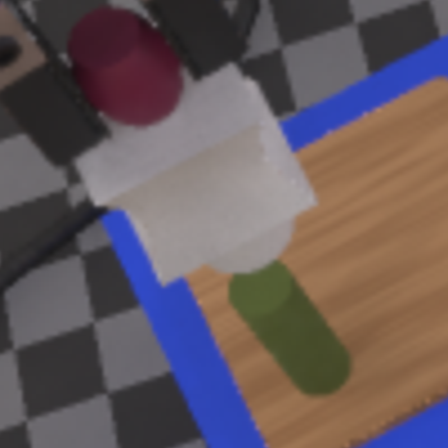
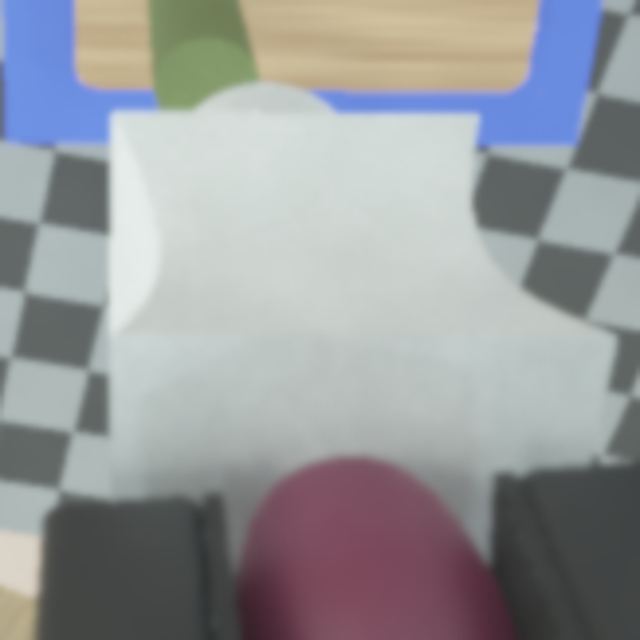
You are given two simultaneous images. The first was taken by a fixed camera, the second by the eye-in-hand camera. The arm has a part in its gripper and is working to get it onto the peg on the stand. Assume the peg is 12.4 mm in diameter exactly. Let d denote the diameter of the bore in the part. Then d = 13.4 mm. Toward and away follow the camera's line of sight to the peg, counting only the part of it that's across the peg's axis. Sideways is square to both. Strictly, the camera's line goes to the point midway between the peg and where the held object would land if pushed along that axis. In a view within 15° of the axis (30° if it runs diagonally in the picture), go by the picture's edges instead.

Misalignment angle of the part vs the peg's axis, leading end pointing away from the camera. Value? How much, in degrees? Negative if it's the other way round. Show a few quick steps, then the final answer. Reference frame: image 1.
Leading end at (244, 229)
50 mm back along its center line: (146, 95)
If it were straight, that would be at (146, 95)
The difference has a component of 0.0 px toward the camera
At about 4.94 px/mm, that's 0.0 / 4.94 = 0.0 mm
Its rear end leans asin(0.0 / 50) = 0° that way
Final answer: 0

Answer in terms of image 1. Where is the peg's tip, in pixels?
(259, 286)

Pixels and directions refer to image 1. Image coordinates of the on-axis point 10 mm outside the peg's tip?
(242, 264)

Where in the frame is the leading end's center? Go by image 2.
(260, 165)

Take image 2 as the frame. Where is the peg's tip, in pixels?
(206, 88)

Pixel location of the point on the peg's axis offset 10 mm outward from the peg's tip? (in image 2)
(213, 126)

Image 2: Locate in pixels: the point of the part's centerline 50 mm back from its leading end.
(345, 531)

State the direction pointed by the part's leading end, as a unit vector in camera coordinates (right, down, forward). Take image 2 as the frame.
[-0.02, -0.41, 0.91]

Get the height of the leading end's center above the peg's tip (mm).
19.7 mm

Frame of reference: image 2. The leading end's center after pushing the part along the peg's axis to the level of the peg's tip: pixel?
(242, 86)

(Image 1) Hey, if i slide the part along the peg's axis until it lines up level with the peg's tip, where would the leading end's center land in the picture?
(278, 275)

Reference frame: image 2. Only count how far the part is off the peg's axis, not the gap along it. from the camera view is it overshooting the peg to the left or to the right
to the right

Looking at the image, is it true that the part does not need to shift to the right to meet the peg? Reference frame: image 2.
Yes
